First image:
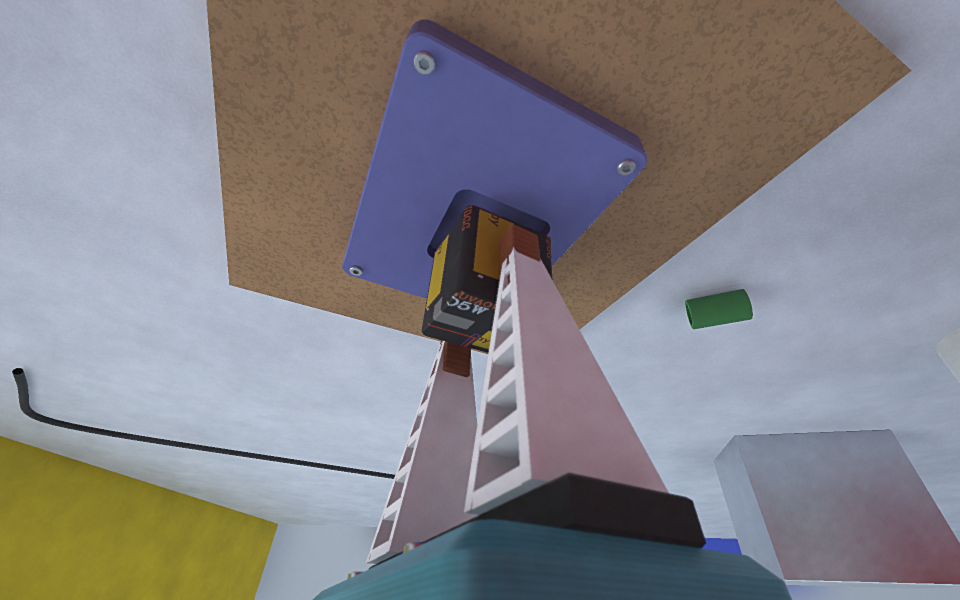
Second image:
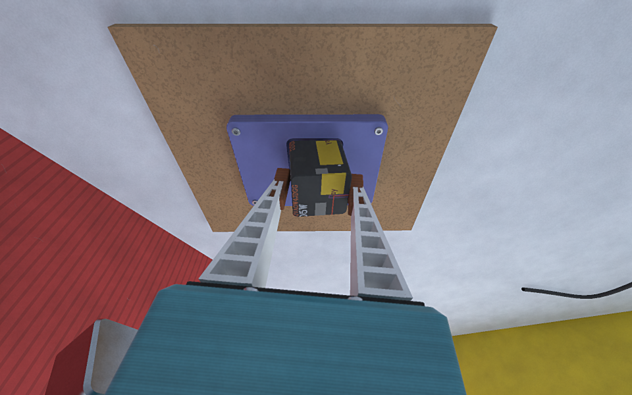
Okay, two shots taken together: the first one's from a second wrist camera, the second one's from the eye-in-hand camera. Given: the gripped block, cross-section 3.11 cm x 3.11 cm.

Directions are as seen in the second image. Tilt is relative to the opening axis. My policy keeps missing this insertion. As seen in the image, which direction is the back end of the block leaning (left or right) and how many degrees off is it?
Right, 6 degrees

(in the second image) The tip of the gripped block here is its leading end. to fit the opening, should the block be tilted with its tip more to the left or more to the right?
right

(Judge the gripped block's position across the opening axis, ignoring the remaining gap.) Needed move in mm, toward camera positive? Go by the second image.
-1.7 mm

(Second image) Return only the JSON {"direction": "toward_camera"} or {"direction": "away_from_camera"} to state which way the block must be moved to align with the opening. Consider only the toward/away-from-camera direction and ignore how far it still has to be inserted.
{"direction": "away_from_camera"}

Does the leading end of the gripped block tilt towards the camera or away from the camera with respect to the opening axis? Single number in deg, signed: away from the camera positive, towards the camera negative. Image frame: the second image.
1

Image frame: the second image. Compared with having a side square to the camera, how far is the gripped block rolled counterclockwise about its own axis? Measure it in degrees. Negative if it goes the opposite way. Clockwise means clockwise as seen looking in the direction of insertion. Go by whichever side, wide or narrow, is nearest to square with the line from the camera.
-9

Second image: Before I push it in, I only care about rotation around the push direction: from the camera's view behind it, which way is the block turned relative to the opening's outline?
Clockwise
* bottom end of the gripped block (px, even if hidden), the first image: [490, 246]
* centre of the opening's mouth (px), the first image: [486, 240]
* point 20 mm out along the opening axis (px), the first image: [484, 285]
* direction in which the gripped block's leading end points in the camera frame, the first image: [0.06, -0.85, 0.52]
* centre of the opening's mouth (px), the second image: [315, 161]
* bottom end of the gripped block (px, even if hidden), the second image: [315, 161]
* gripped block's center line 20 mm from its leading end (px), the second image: [318, 182]
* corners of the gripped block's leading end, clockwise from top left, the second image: [289, 141], [340, 139], [336, 178], [291, 180]
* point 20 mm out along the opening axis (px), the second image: [314, 182]
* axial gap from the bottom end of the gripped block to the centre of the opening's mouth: 2.1 mm
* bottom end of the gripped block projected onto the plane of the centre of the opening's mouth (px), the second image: [315, 159]
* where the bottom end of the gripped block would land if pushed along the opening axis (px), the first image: [490, 242]
